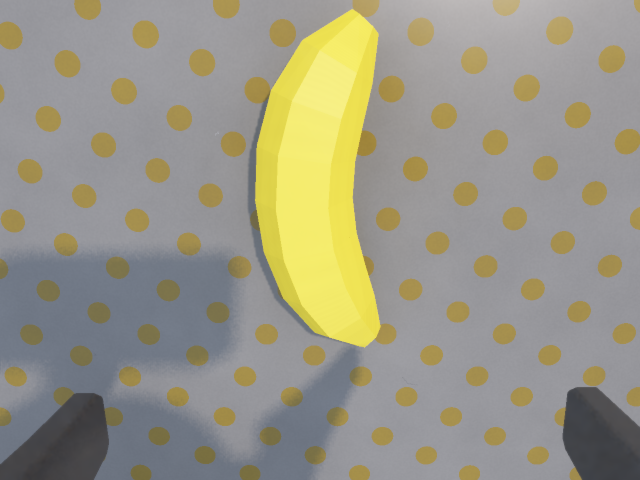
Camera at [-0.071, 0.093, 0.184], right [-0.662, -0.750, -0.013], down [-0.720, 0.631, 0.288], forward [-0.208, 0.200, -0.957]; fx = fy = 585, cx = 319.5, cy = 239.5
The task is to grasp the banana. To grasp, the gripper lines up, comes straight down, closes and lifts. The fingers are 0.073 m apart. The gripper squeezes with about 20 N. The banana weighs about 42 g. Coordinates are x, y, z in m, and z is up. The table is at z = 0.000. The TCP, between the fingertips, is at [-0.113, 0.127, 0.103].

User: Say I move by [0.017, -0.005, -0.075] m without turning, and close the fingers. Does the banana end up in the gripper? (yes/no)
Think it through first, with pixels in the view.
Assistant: Open fingertips: [172, 210] and [437, 205]
Their height above the table: 0.028 m
Way in: clear.
Between the pads: nothing. They close 0.003 m short of it.
Answer: no

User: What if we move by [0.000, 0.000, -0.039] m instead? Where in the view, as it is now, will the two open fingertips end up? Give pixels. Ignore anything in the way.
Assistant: [169, 318] and [495, 313]

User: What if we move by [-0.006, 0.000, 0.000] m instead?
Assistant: [134, 445] and [586, 440]

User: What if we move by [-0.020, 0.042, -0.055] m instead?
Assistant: [129, 438] and [398, 435]

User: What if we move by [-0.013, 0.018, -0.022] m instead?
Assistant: [133, 446] and [486, 443]
